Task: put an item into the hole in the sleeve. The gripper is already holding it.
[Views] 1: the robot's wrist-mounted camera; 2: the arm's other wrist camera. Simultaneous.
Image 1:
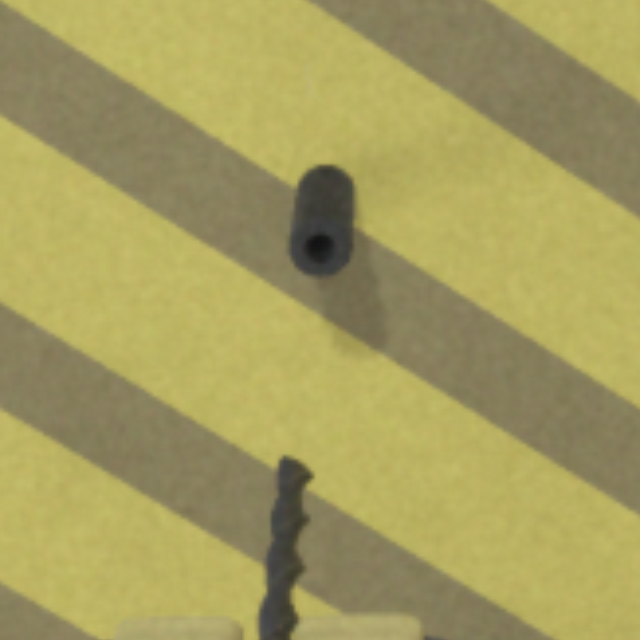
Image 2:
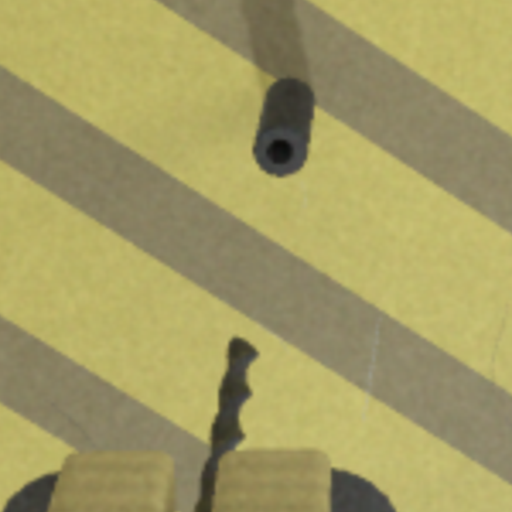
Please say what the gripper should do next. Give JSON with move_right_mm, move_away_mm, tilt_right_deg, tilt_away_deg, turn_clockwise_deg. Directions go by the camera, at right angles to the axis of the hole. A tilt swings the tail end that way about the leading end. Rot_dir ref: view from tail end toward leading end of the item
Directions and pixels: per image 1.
{"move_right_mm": 0.1, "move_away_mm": 0.0, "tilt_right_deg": 0, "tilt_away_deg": 0, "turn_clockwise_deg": 0}
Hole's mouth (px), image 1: [320, 248]
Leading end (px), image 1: [296, 468]
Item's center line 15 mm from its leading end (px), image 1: [287, 549]
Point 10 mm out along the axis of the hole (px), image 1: [316, 279]
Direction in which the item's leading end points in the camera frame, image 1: [-0.03, -0.26, 0.96]
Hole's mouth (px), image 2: [280, 151]
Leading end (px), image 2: [244, 347]
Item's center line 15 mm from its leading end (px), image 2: [230, 419]
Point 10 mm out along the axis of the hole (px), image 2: [275, 179]
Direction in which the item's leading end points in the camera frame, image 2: [0.02, -0.27, 0.96]
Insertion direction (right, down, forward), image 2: [0.02, -0.26, 0.96]
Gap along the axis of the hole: 57.0 mm
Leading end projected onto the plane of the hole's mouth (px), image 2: [280, 151]
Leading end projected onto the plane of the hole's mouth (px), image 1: [319, 248]
